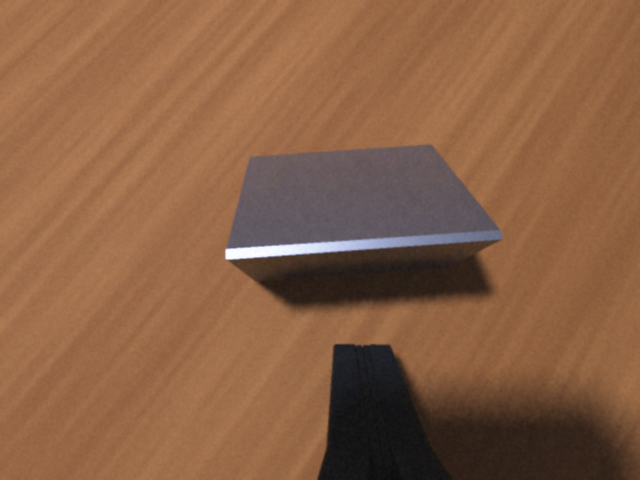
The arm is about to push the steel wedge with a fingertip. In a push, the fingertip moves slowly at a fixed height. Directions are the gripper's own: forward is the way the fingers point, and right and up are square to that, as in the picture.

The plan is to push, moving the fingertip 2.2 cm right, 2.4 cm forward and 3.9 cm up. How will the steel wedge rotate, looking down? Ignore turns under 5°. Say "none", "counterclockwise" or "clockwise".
counterclockwise
